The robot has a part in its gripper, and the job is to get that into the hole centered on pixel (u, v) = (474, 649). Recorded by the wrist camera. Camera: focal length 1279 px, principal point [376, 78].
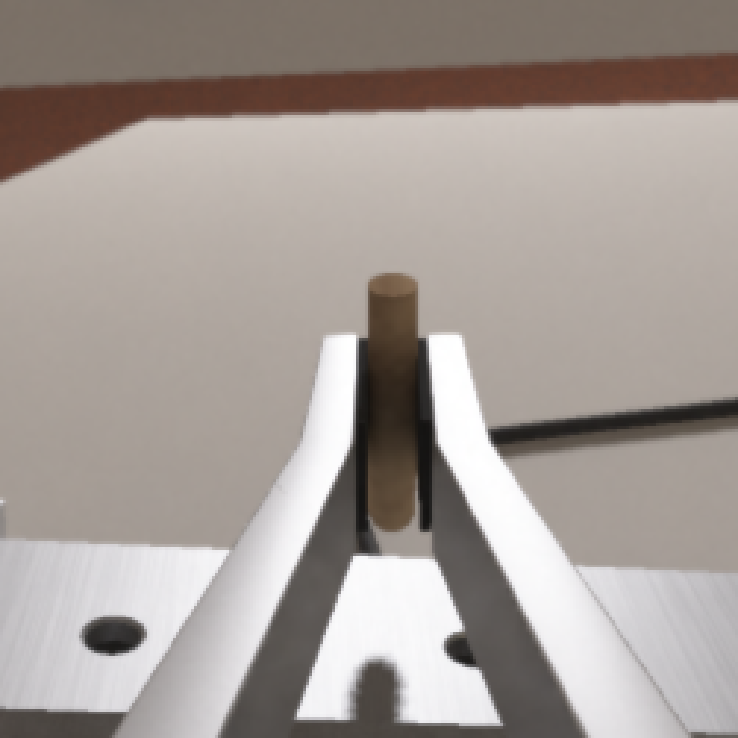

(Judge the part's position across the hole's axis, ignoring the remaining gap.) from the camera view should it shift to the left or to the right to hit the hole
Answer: to the right

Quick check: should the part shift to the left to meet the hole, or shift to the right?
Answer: It should shift to the right.

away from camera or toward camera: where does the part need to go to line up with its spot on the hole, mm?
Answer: toward camera, 11 mm

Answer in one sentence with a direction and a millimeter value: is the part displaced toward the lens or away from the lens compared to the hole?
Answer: It is displaced 11 mm away from the lens.

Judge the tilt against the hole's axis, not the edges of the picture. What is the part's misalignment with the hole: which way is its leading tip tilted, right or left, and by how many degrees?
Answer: Right, 5 degrees

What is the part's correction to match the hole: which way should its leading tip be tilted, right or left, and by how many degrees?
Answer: Left, 5 degrees

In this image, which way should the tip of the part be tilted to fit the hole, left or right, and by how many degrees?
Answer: Left, 5 degrees

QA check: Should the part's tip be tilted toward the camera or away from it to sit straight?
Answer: The tip should be tilted 8° toward the camera.

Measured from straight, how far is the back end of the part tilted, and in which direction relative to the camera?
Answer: 8°, toward the camera

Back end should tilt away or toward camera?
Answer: away
